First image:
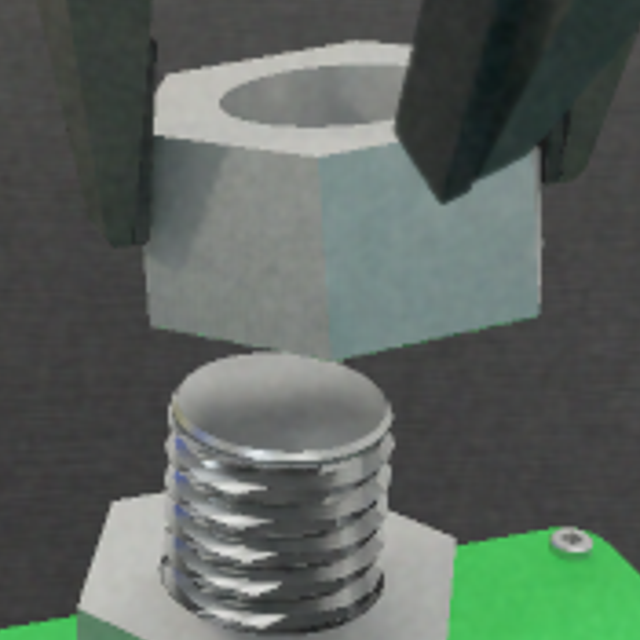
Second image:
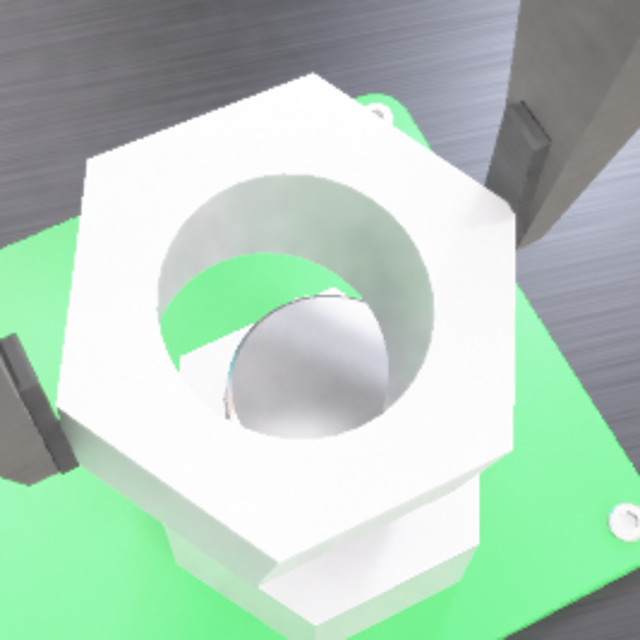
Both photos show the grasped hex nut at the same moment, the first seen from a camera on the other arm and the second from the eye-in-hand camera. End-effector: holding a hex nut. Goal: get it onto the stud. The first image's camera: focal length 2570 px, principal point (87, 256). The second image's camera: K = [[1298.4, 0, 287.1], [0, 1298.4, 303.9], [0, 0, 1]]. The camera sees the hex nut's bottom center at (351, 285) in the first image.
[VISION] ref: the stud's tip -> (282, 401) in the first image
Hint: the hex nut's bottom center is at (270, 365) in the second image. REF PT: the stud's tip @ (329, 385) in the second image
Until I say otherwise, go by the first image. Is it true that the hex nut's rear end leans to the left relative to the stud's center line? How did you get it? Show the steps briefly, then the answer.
Bottom at (351, 285)
20 mm back along its center line: (339, 98)
If it were straight, that would be at (364, 105)
The difference has a component of 25.0 px to the left
At about 10.05 px/mm, that's 25.0 / 10.05 = 2.5 mm
Its rear end leans asin(2.5 / 20) = 7° that way, so its bottom points to the right
=> Yes

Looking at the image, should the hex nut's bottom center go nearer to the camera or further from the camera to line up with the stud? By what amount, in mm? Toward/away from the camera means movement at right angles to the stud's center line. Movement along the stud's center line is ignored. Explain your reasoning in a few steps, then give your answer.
The first image: bottom at (351, 285), stud at (282, 401)
The second image: bottom at (270, 365), stud at (329, 385)
Let g be the gap along the axis, d the offset away from the first image's camera, and s the offset to the right in the first image
s ≈ 6.3 mm
In the first image it looks 12.3 mm out along the axis: 0.88 g + 0.48 d - 0.01 s = 12.3
In the second image it looks 1.6 mm out along the axis: 0.37 g - 0.93 d - 0.08 s = 1.6
Solving: g = 12.6 mm, d = 2.7 mm
=> Nearer, 2.7 mm

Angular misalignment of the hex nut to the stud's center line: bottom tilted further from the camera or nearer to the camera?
Nearer
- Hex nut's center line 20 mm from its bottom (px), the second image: (296, 303)
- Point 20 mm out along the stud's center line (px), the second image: (335, 310)
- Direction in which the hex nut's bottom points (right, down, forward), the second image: [-0.12, 0.31, 0.94]
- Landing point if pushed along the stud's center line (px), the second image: (272, 408)
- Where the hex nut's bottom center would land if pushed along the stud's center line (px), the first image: (343, 393)

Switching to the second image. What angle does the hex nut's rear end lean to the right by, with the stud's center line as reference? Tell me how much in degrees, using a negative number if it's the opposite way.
+7

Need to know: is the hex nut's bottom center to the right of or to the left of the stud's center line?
Left
